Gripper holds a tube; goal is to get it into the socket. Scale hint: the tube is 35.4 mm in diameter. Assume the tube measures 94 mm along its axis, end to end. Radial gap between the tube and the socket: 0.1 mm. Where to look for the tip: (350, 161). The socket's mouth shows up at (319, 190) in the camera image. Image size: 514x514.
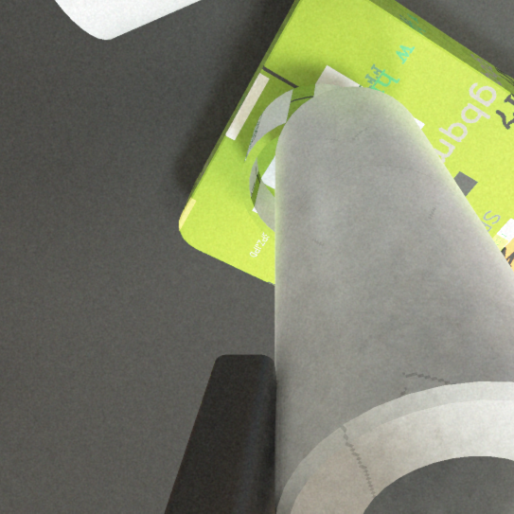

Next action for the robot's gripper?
Tilt the tube's tail end 6 degrees left and 6 degrees to the far side, pivoting on its tip. Shift the tube 7.3 mm left and 11.6 mm to the far side. Then slide it straight in.
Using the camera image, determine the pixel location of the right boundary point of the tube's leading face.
(424, 161)
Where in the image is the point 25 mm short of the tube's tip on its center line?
(364, 208)
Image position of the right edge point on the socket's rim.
(389, 193)
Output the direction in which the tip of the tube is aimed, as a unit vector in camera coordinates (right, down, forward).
[-0.09, -0.48, 0.87]
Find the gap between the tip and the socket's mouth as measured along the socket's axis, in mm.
5.7
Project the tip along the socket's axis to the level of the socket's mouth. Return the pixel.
(350, 150)
